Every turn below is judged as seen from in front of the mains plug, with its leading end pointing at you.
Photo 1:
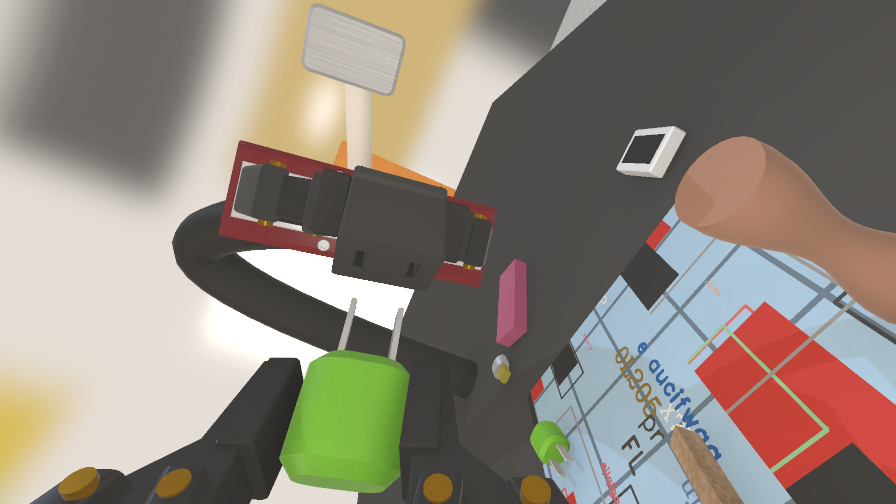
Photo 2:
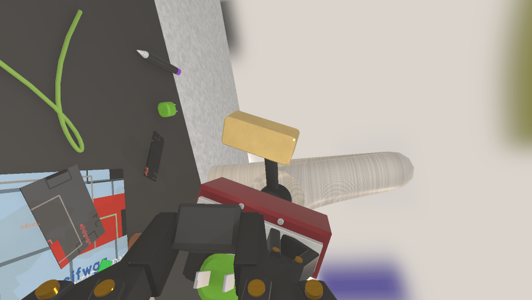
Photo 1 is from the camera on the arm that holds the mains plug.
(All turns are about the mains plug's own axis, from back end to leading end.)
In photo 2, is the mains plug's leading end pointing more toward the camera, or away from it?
toward

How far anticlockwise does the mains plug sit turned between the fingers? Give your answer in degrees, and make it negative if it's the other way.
15.4
